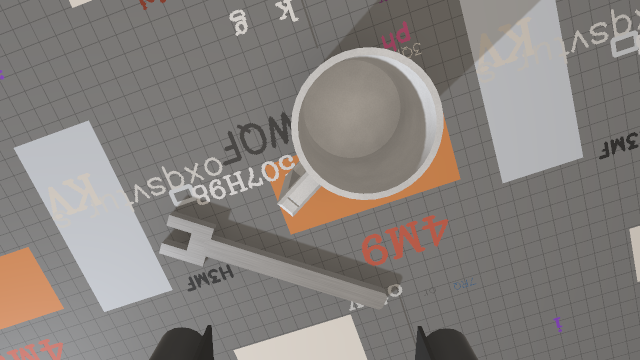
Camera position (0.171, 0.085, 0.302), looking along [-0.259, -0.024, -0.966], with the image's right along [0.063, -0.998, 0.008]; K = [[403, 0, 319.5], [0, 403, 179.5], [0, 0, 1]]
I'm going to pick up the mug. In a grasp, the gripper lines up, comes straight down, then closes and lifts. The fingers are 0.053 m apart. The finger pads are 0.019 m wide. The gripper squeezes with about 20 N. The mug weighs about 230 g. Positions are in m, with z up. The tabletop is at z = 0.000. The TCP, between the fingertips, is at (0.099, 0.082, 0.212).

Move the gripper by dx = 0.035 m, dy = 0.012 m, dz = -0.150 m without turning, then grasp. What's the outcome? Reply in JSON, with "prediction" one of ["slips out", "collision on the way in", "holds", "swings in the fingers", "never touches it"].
{"prediction": "holds"}

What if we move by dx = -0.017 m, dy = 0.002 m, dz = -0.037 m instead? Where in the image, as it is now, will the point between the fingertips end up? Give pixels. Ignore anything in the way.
(306, 324)

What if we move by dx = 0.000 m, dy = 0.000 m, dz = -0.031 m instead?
(315, 294)

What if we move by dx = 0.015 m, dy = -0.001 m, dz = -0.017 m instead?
(322, 274)

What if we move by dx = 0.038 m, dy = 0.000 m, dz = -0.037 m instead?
(322, 179)

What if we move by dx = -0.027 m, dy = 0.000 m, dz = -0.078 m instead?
(312, 291)
